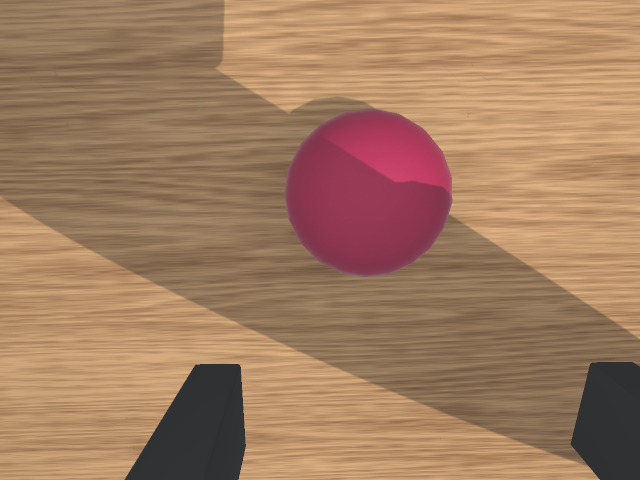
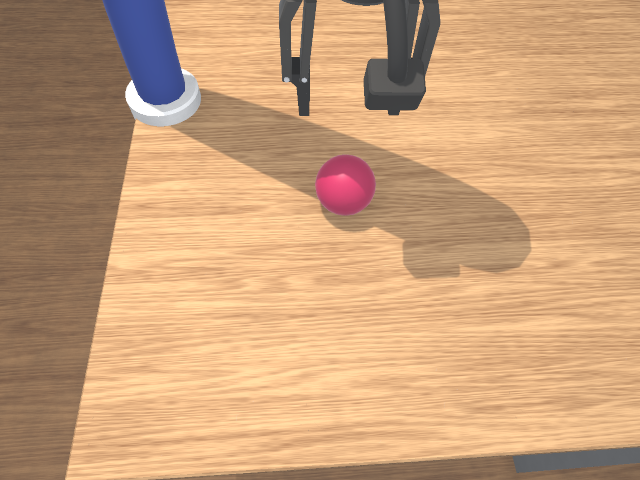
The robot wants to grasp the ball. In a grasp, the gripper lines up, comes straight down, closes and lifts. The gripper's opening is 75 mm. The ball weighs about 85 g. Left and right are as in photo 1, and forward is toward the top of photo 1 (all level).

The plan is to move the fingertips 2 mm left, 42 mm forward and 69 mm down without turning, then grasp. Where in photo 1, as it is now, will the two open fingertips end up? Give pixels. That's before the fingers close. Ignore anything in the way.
[267, 180] and [467, 181]

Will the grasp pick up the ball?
Yes.

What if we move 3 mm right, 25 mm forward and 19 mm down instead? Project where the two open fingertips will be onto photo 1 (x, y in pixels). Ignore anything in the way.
[263, 271] and [557, 271]

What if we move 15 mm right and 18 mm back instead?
[312, 471] and [627, 468]

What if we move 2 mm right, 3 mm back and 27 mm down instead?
[266, 349] and [518, 348]

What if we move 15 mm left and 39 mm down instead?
[218, 321] and [448, 320]
